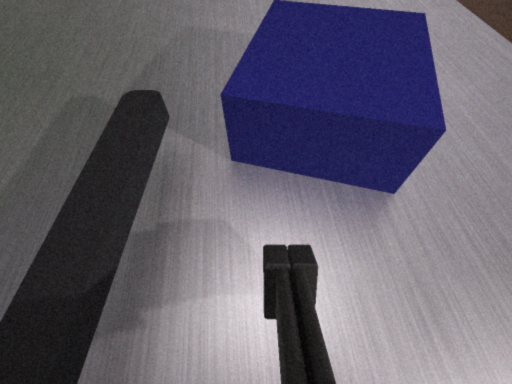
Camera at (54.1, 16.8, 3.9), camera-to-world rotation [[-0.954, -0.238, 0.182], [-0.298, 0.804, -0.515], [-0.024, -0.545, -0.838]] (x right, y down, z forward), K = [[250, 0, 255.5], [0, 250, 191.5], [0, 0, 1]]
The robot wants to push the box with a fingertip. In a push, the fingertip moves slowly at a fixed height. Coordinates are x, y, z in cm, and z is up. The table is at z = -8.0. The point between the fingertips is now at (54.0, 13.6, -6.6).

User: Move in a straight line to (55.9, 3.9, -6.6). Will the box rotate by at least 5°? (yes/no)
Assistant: yes
